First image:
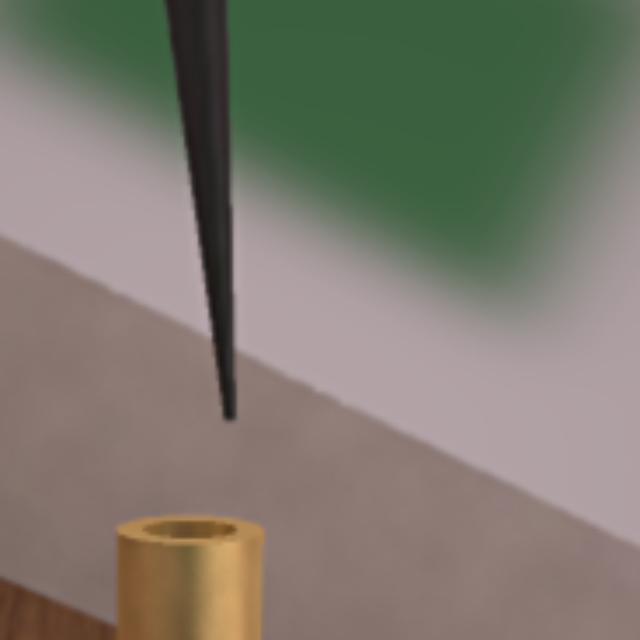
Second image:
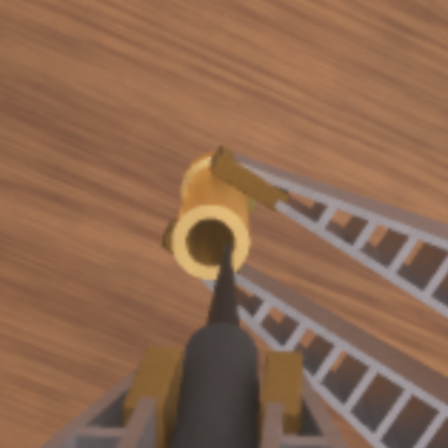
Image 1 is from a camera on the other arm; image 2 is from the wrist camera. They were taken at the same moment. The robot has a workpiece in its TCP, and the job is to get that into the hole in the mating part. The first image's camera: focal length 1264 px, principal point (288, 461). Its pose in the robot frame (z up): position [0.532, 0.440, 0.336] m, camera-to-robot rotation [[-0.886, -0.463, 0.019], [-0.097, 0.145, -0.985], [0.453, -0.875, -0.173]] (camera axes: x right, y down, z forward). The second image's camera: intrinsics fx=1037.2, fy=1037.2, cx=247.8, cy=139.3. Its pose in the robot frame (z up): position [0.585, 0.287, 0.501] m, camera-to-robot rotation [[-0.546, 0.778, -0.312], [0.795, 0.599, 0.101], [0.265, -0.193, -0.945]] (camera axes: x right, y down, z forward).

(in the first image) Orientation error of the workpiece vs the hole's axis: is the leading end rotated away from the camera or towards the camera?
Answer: Away
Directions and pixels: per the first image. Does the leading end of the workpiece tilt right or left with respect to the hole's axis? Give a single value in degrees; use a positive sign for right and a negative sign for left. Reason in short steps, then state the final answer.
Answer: Leading end at (230, 420)
30 mm back along its center line: (205, 111)
If it were straight, that would be at (234, 113)
The difference has a component of 29.7 px left
At about 10.33 px/mm, that's 29.7 / 10.33 = 2.9 mm
Its tail end leans asin(2.9 / 30) = 6° that way, so its leading end points right
Answer: +6
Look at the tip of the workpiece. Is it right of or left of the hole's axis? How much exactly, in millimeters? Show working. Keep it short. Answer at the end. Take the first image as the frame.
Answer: Leading end at (230, 420), hole at (190, 529)
Gap along the axis ≈ 11.6 mm
Pushed straight in, it lands at (228, 533)
Its miss has a component of 38.1 px right
Scale that way ≈ 9.73 px/mm
Offset = 38.1 / 9.73 = 3.9 mm
Answer: 3.9 mm right
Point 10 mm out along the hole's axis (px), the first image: (191, 432)
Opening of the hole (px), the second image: (210, 242)
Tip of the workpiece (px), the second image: (227, 245)
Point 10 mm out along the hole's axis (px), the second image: (208, 256)
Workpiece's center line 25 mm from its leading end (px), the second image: (224, 302)
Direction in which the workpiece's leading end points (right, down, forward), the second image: [0.00, -0.27, 0.96]
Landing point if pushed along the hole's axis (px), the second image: (229, 230)
